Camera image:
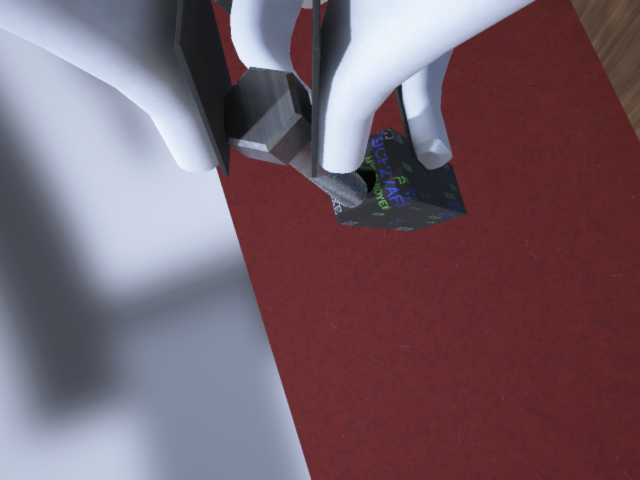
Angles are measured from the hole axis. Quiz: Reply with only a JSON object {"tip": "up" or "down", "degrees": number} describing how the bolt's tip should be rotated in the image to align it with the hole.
{"tip": "up", "degrees": 10.1}

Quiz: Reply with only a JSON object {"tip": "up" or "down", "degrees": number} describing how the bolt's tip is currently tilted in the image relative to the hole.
{"tip": "down", "degrees": 10.1}

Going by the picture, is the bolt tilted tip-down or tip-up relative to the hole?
tip-down

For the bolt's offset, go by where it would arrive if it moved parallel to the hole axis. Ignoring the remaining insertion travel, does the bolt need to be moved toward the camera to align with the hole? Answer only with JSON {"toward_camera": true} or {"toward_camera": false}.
{"toward_camera": false}

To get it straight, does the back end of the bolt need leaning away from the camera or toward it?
Away from the camera

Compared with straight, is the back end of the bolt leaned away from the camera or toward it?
Toward the camera

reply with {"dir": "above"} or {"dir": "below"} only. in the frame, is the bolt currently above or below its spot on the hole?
{"dir": "below"}

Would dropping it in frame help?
No

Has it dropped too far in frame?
Yes
